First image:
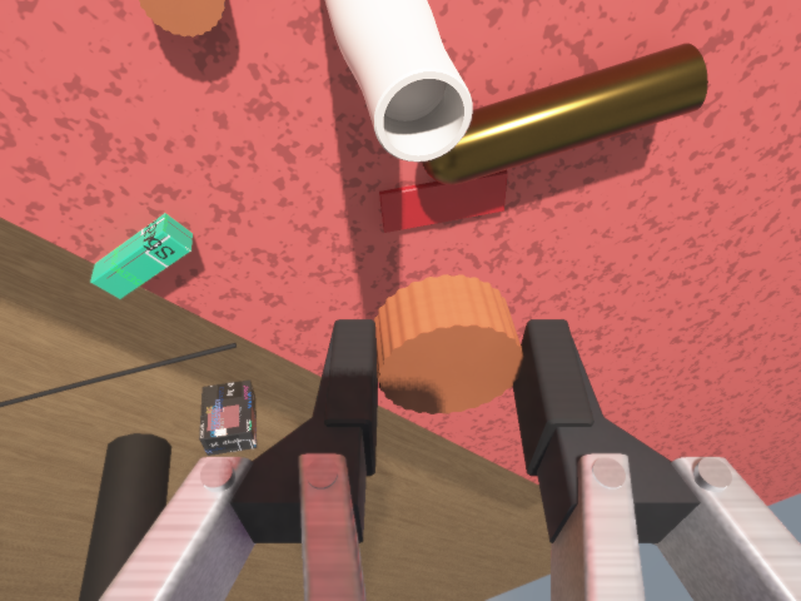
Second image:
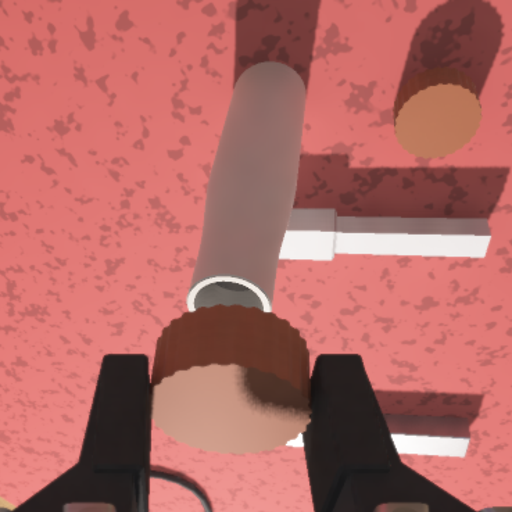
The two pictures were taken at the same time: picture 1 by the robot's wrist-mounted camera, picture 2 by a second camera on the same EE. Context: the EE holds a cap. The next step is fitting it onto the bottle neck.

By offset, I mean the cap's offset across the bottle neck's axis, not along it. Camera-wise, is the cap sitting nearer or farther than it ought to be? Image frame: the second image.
nearer
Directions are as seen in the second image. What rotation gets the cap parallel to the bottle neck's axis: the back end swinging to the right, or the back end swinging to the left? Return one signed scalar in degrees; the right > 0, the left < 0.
-5
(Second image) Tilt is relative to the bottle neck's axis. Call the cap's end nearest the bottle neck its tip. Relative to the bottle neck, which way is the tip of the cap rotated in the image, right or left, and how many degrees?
Left, 5 degrees
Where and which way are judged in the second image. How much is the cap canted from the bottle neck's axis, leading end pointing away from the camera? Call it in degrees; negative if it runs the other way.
-1
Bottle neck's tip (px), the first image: [424, 119]
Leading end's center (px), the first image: [441, 324]
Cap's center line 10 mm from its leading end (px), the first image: [449, 362]
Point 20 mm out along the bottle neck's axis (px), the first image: [447, 171]
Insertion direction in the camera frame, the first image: [-0.19, -0.73, 0.66]
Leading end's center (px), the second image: [231, 355]
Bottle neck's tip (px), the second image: [228, 307]
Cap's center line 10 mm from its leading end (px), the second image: [228, 401]
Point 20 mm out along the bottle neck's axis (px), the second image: [216, 367]
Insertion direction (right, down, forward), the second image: [0.19, -0.73, 0.65]
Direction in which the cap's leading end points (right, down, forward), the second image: [0.11, -0.76, 0.64]
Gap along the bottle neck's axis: 36.7 mm
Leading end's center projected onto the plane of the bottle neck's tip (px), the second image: [253, 231]
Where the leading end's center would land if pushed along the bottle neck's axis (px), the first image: [405, 213]
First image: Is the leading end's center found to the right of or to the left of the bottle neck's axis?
Left
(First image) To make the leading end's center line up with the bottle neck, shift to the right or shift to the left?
Right
